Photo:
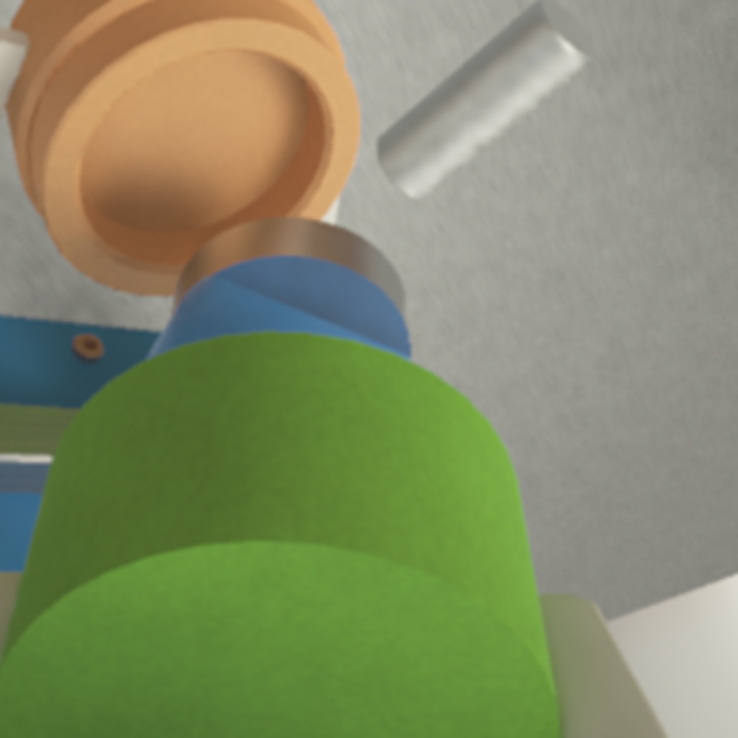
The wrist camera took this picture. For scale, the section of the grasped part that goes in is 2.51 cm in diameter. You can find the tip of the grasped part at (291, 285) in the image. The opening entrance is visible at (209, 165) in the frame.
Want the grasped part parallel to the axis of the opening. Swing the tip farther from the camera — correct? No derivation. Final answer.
no
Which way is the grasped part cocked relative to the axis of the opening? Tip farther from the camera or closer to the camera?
farther
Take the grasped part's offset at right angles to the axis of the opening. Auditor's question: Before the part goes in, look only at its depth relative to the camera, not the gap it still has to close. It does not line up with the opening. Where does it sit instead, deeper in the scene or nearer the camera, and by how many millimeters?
Deeper in the scene, 12.3 mm
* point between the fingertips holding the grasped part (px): (279, 596)
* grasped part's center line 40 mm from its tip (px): (276, 673)
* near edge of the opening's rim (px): (165, 71)
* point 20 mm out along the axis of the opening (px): (266, 296)
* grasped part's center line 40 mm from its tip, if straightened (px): (462, 649)
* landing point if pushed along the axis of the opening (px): (264, 227)
